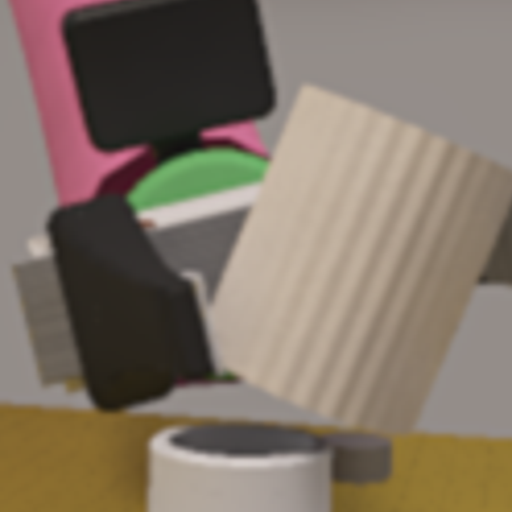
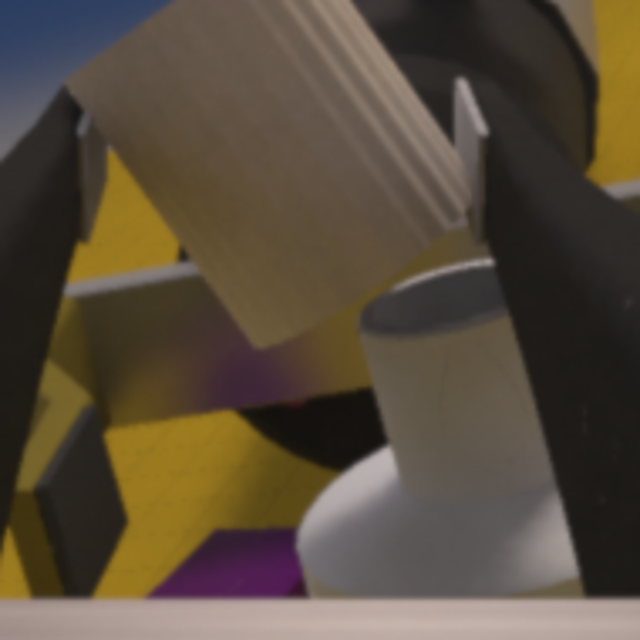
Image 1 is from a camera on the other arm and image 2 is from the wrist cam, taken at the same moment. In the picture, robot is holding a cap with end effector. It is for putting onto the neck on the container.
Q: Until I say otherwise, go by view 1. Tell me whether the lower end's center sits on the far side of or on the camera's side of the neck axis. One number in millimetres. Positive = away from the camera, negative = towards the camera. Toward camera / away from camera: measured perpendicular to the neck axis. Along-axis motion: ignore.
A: 4
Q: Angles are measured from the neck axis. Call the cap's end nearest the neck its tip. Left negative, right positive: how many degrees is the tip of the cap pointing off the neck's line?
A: -21°
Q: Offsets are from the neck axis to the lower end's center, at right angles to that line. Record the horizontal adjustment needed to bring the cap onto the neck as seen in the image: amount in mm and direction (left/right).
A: 7 mm left
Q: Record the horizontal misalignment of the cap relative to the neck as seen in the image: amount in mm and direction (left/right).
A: 7 mm right
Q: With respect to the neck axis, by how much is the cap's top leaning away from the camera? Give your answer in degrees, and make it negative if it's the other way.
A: -2
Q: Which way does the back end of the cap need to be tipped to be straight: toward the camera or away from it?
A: The back end needs to be tipped away from the camera.
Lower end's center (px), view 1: (305, 382)
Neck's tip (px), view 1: (241, 440)
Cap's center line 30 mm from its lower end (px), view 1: (411, 133)
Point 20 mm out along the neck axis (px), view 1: (247, 256)
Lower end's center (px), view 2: (365, 265)
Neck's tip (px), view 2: (454, 294)
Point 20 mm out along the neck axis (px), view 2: (401, 96)
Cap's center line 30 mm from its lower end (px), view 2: (180, 4)
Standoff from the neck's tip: 6 mm
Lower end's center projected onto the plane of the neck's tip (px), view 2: (381, 322)
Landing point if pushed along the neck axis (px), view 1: (304, 435)
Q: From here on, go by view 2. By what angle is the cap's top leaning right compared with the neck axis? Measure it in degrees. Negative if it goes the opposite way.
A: -20
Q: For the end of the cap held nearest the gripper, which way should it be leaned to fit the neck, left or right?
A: right
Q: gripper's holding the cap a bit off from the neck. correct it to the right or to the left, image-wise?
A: to the right
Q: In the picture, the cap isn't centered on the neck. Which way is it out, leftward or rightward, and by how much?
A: Leftward, 7 mm
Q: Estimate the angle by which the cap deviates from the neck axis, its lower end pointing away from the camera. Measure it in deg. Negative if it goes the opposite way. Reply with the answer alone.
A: -6
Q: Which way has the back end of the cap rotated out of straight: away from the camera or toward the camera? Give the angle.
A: Away from the camera, 6°
